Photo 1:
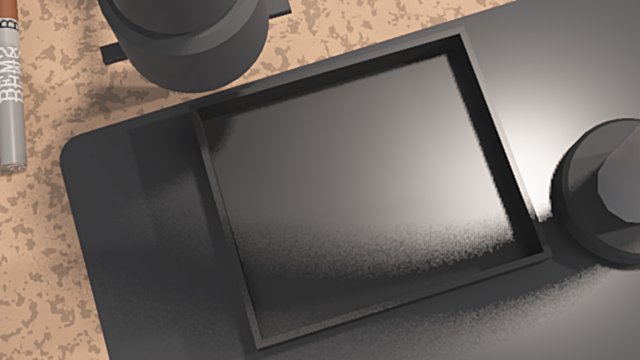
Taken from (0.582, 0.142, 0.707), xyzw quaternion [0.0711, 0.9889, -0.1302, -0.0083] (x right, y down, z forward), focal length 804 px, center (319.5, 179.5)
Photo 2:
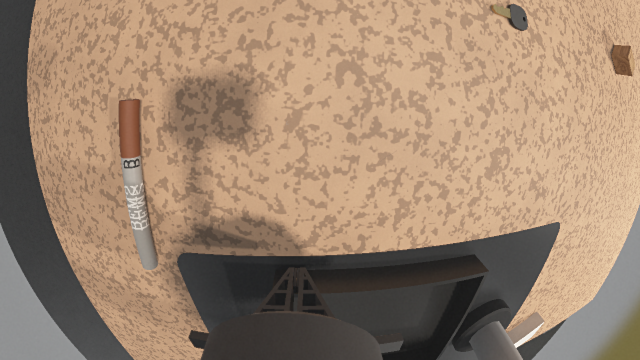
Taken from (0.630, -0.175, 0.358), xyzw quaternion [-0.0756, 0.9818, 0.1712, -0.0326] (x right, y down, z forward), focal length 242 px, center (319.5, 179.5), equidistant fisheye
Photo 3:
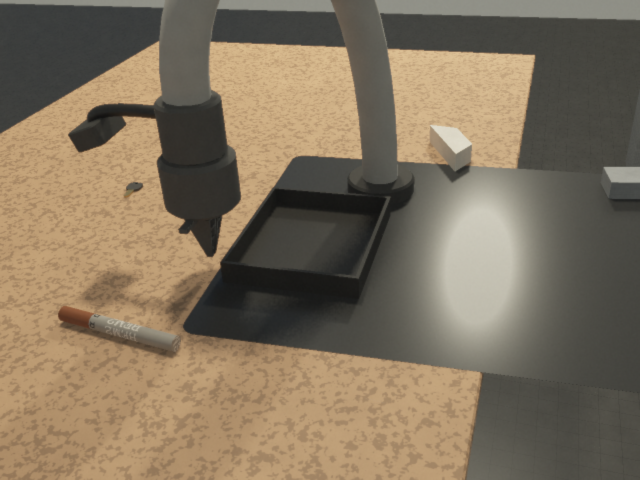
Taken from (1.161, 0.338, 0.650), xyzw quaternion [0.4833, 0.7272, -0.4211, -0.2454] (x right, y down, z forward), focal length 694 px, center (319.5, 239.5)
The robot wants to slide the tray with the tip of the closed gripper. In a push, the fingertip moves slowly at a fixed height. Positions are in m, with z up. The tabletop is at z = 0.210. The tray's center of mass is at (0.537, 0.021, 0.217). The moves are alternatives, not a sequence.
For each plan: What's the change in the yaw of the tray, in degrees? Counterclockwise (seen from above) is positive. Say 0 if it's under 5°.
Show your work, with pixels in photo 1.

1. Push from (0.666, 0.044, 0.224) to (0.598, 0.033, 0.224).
Center of mass: (364, 186)
Path: (161, 249) to (269, 217)
Looking along the push, its line passes 0.003 m right of the center of mass.
That leaves almost no lever to turn it.
Answer: 0

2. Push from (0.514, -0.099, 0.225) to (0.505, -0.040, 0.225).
Center of mass: (364, 186)
Path: (370, 4) to (400, 85)
Looking along the push, its line passes 0.042 m left of the center of mass.
Pushing on the left turns it clockwise.
Answer: -6

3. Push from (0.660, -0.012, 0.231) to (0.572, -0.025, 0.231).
Center of mass: (364, 186)
Path: (160, 157) to (299, 118)
Looking along the push, its line passes 0.050 m left of the center of mass.
Pushing on the left turns it clockwise.
Answer: -18
